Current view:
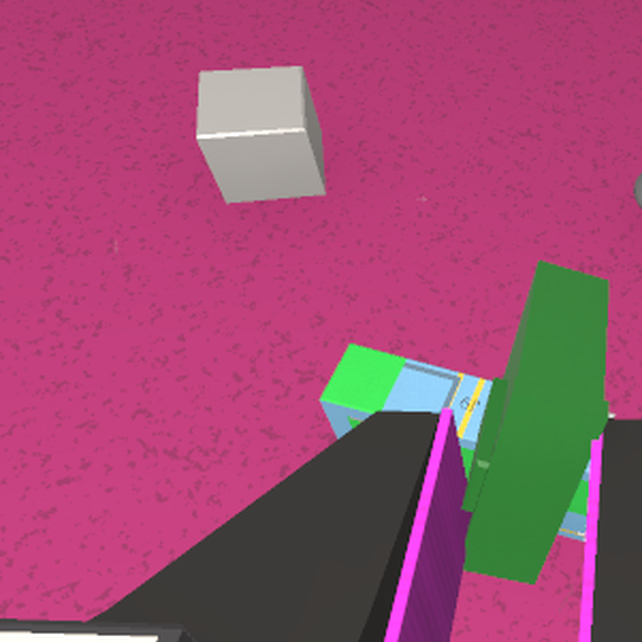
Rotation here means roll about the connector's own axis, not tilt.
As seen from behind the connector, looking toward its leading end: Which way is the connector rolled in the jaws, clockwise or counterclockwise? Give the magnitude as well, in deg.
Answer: 17° clockwise
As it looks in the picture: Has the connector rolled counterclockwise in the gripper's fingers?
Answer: no
